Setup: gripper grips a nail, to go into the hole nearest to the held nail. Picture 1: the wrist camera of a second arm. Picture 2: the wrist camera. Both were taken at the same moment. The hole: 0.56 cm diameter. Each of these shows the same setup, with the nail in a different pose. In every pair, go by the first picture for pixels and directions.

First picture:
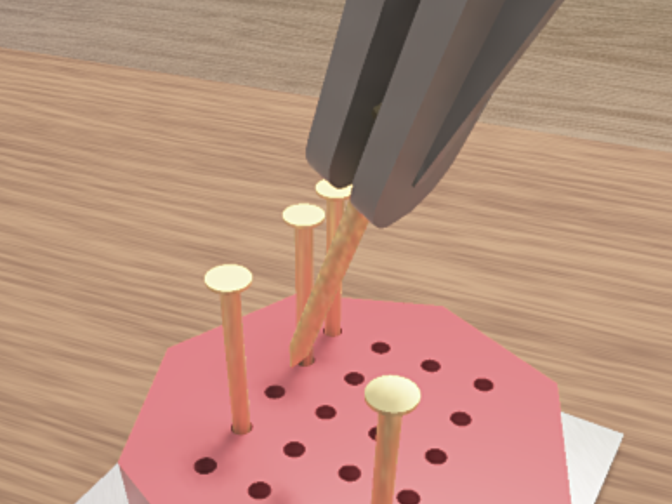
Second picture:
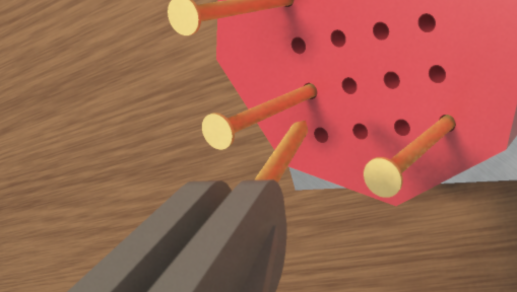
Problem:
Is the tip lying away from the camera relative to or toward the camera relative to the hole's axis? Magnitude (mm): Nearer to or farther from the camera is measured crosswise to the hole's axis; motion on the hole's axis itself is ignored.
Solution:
Toward, 4 mm
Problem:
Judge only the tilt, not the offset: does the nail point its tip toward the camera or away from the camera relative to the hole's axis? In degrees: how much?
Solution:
Away, 16°
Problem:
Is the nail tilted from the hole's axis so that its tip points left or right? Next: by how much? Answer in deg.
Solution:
Left, 15°
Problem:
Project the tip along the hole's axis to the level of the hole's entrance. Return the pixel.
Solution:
[294, 460]
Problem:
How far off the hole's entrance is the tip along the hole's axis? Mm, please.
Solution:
29 mm

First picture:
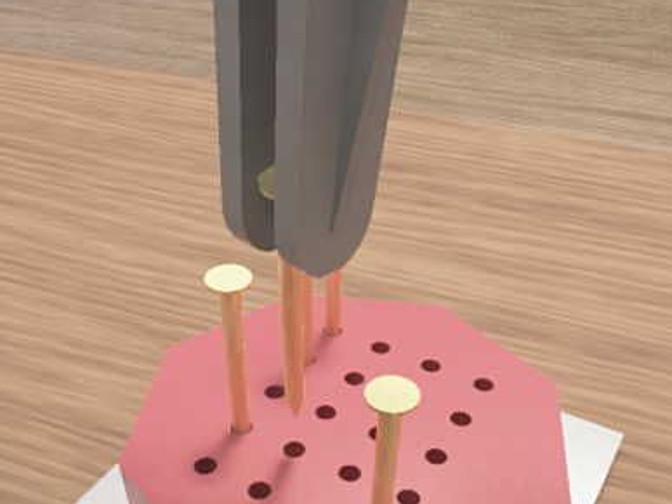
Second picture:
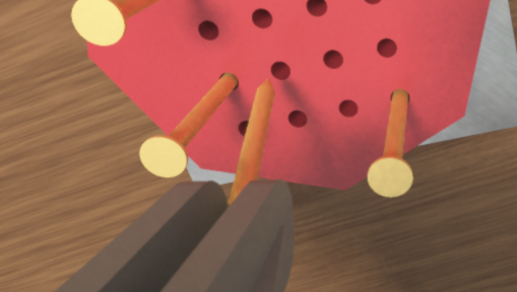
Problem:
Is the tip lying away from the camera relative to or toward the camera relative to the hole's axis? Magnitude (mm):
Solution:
Away, 1 mm
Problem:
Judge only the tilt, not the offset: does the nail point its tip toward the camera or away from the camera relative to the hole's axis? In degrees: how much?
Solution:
Away, 11°
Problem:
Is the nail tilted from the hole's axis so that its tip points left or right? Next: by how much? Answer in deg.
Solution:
0°
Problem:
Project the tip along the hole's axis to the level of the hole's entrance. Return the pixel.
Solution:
[296, 445]
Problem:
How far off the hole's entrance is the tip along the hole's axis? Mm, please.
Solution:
10 mm

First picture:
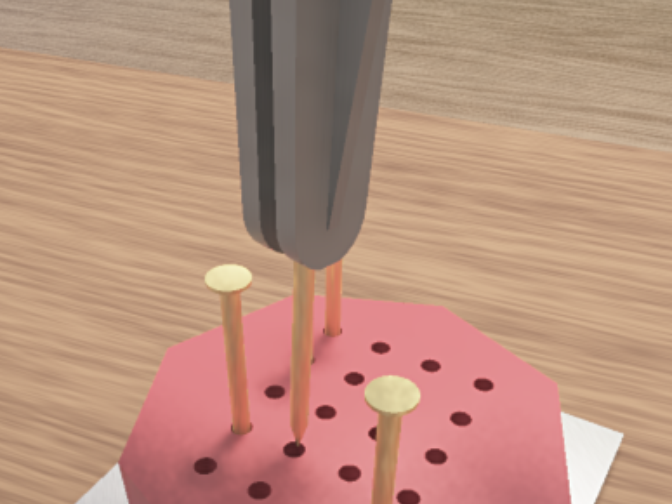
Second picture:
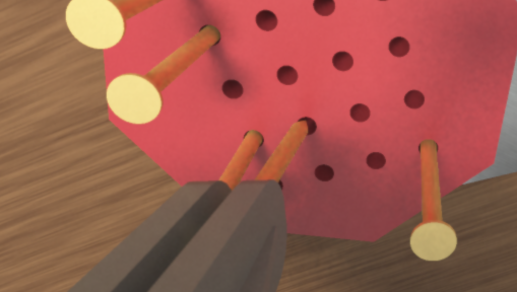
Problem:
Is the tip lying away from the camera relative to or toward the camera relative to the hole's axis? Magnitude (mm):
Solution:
Away, 1 mm
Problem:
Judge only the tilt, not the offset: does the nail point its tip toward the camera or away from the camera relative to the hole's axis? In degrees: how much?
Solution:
Toward, 5°
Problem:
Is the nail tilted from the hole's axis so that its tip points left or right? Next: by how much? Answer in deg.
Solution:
Left, 2°
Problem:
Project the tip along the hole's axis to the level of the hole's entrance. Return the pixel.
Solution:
[298, 445]
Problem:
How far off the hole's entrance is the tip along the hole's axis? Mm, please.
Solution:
0 mm

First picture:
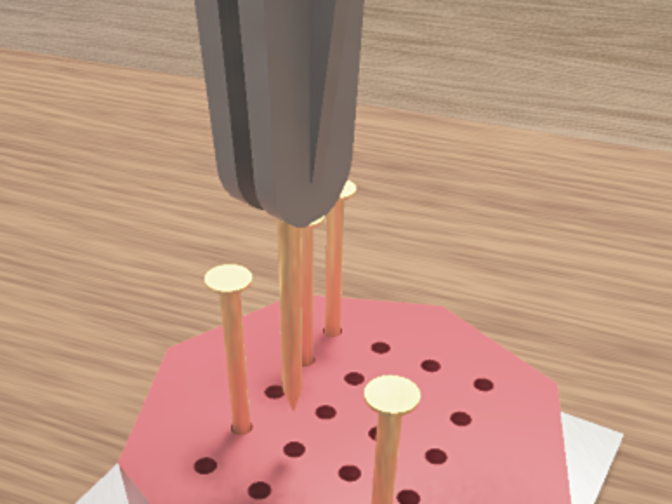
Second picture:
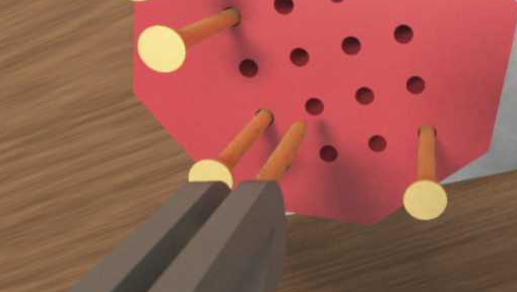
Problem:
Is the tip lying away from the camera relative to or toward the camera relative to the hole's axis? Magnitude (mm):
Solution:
0 mm
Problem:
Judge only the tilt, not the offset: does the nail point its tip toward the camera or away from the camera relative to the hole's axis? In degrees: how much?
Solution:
0°
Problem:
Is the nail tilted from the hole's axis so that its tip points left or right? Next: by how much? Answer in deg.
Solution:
0°
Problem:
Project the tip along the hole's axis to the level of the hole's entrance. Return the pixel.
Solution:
[294, 449]
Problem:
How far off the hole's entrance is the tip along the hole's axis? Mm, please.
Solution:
13 mm

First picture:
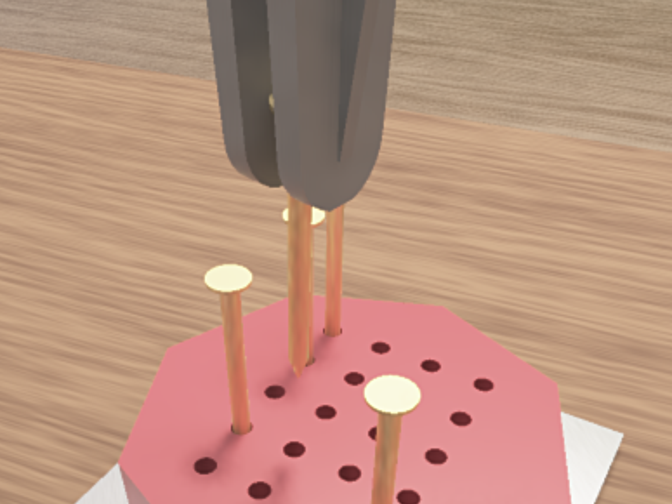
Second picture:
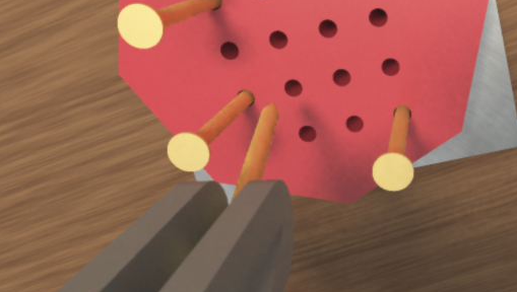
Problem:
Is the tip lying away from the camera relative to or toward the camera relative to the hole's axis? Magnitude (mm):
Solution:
Away, 1 mm
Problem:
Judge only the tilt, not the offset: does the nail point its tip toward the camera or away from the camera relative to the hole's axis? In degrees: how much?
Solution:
Away, 10°
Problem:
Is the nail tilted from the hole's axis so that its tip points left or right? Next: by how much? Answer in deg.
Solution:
Left, 1°
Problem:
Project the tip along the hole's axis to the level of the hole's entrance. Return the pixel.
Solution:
[299, 445]
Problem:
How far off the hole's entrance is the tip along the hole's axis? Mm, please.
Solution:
22 mm

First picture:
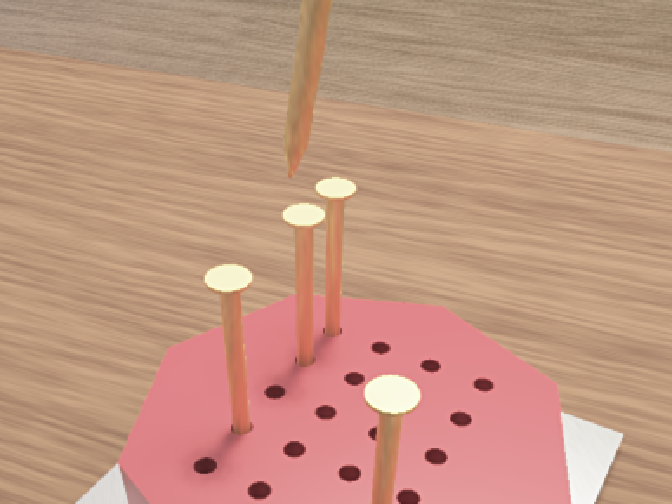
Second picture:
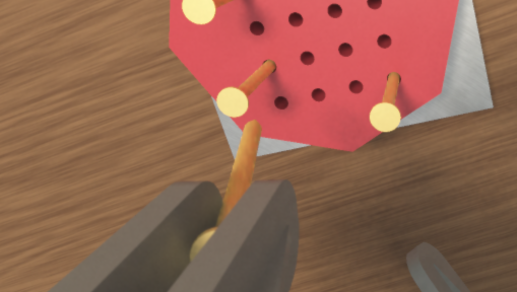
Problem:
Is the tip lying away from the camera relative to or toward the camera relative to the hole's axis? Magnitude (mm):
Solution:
0 mm
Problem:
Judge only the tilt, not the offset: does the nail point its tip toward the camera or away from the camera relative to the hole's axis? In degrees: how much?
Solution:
Away, 8°
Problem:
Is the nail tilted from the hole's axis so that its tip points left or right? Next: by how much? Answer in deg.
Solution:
Left, 9°
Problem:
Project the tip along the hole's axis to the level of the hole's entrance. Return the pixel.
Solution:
[296, 449]
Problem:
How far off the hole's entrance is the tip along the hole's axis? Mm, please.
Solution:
69 mm
